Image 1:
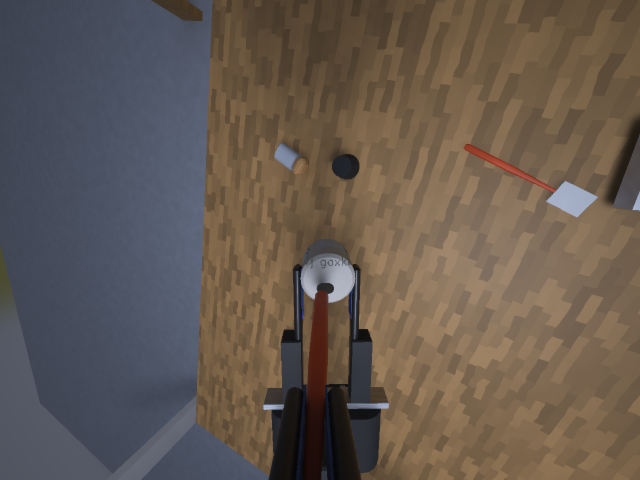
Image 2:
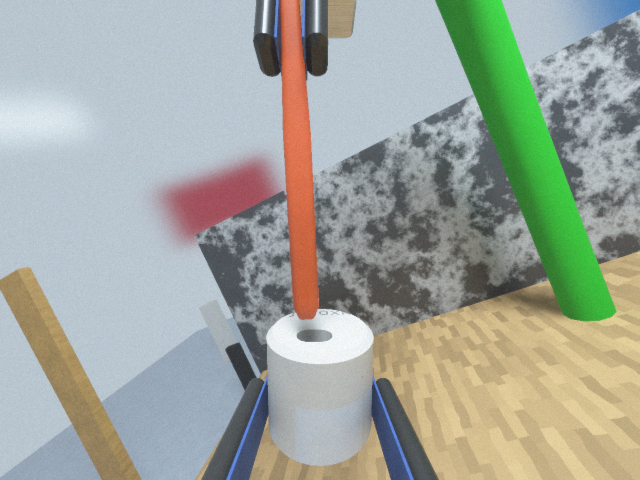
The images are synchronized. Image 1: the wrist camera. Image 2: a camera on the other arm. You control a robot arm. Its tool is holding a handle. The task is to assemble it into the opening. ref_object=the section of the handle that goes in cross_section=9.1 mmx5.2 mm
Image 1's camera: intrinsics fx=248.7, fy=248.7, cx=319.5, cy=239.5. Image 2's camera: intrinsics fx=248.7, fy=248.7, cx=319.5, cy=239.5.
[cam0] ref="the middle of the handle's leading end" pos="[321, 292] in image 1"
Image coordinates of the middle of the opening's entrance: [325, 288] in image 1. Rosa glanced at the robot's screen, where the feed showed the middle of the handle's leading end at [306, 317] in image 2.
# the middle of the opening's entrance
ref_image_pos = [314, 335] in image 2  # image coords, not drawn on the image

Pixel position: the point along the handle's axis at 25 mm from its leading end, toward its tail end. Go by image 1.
[320, 313]

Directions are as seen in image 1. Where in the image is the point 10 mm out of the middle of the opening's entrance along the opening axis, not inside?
[325, 295]

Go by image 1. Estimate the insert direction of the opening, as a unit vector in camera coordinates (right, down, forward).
[-0.01, -0.30, 0.95]

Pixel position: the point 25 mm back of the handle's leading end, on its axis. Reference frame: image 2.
[302, 247]

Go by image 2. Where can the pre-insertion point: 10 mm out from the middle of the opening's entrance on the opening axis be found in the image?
[314, 308]

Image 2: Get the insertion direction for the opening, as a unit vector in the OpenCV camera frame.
[0.00, 0.99, 0.11]

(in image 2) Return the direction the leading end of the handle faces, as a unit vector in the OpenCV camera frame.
[0.05, 0.99, 0.11]

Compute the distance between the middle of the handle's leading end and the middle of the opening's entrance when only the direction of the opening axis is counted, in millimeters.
6.4

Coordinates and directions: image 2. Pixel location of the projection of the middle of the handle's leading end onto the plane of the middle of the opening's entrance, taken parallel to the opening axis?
[306, 335]

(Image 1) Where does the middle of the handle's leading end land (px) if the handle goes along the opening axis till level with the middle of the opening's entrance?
[321, 288]

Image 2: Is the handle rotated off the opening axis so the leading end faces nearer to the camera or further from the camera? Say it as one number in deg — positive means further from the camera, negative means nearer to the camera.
0
